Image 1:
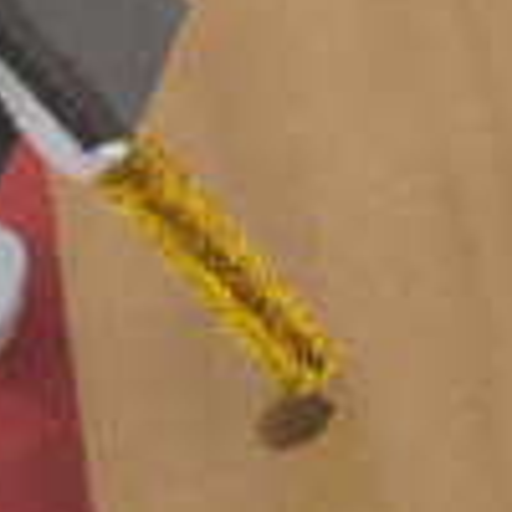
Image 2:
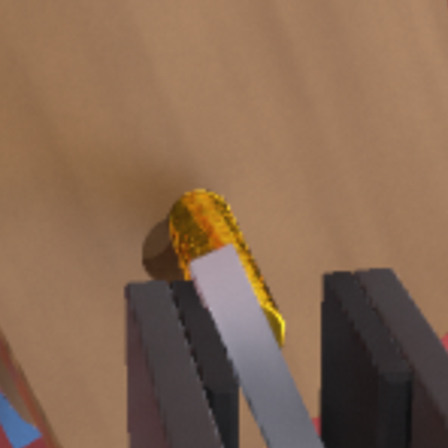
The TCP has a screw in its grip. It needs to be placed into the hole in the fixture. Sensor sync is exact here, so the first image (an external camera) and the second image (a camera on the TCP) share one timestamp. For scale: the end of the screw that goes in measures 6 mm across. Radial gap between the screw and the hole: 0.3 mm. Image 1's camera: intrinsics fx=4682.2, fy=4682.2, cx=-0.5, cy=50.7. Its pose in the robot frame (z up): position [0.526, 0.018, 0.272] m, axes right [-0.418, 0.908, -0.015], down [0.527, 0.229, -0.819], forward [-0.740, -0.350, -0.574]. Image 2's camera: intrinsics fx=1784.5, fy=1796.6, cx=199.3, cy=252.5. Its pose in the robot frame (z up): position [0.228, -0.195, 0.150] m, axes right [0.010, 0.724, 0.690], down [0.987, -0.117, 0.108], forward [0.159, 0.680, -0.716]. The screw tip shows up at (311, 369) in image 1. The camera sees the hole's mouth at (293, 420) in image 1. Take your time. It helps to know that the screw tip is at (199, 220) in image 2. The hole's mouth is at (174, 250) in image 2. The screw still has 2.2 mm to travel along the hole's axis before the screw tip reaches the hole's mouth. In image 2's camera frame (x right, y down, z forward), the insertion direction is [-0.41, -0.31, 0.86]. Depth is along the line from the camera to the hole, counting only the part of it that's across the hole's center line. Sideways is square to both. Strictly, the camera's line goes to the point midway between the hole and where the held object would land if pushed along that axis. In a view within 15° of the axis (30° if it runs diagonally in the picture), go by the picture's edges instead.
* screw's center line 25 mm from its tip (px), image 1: (124, 159)
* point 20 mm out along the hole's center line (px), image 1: (205, 240)
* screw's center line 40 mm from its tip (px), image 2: (276, 404)
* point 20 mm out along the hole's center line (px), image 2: (272, 326)
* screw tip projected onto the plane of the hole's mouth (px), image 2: (189, 213)
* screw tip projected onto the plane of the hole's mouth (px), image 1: (320, 388)
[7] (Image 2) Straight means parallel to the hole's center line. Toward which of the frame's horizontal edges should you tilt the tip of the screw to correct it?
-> Toward the bottom edge
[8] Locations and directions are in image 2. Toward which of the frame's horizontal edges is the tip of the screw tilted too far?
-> Toward the top edge
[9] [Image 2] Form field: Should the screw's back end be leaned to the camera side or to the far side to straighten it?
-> The back end should be leaned 13° to the far side.
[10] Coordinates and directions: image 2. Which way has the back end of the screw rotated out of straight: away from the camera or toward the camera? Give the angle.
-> Toward the camera, 13°
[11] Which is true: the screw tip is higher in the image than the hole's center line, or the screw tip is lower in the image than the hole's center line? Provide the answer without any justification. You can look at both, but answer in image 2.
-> higher
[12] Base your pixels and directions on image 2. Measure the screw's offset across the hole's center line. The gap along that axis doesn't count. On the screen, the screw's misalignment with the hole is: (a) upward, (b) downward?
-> (a) upward
